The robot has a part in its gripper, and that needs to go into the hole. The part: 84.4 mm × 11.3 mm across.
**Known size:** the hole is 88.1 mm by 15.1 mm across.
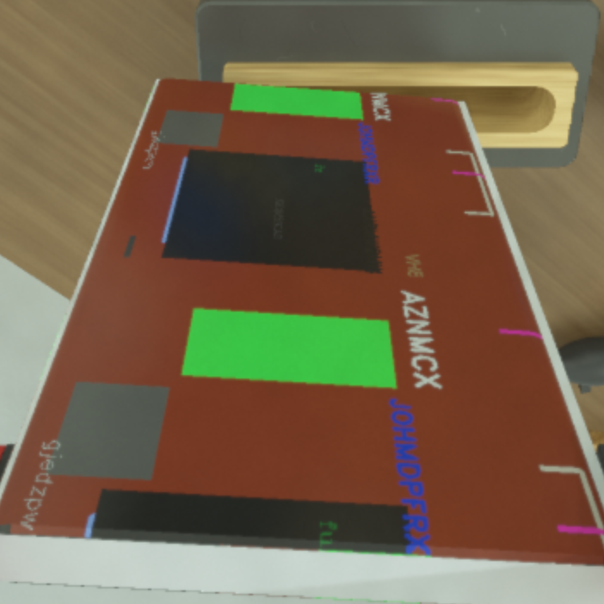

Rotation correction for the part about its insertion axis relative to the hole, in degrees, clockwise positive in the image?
-5
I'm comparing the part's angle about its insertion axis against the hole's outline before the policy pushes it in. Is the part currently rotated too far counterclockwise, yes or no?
No.
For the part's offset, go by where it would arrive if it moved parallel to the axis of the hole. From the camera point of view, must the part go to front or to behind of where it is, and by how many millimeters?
To behind, 7 mm
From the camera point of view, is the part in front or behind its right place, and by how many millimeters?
In front, 7 mm
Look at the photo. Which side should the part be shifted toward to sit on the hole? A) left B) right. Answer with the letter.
B
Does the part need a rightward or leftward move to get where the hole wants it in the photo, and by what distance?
Rightward, 25 mm
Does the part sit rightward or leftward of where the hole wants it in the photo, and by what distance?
Leftward, 25 mm
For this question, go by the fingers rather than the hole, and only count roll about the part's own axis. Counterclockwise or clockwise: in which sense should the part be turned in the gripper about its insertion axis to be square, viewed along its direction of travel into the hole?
Counterclockwise
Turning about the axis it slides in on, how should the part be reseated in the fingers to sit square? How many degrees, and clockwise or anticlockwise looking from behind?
5 degrees anticlockwise
